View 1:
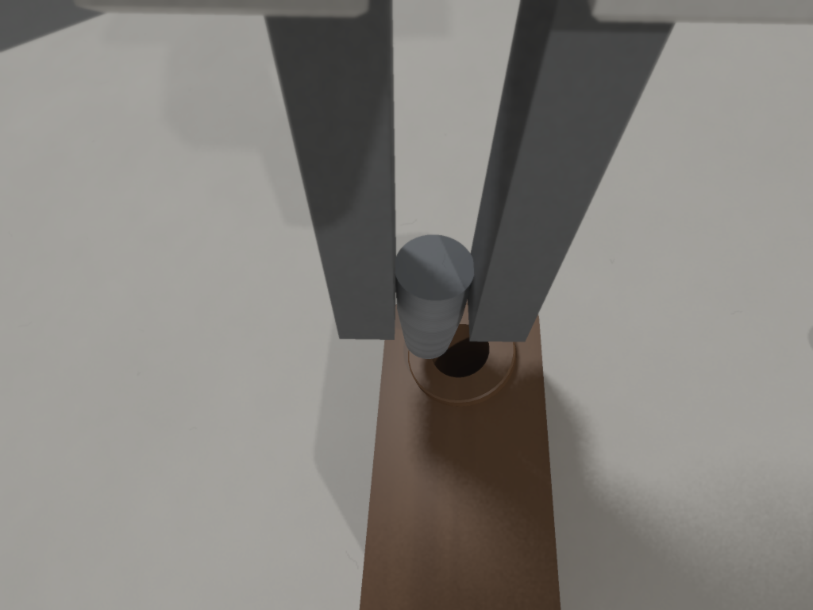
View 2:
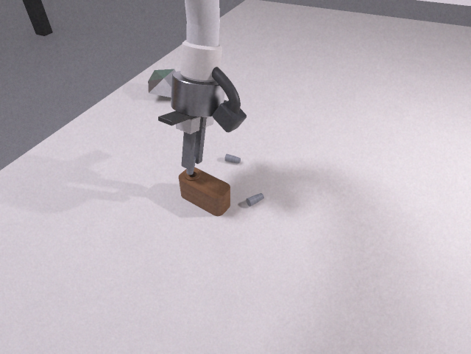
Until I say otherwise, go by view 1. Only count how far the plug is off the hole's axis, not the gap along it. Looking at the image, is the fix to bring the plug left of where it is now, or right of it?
The fix is to bring it right.

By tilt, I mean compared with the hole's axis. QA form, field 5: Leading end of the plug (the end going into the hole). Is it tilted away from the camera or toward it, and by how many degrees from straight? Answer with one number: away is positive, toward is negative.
5°

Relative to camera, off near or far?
Far

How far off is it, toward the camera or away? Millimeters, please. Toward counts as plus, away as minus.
-2.2 mm

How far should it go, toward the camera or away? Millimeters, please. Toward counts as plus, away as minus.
+2.2 mm

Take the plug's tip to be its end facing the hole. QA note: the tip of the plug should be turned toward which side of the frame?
Right

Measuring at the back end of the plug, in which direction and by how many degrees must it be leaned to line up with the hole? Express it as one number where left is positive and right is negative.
+14°
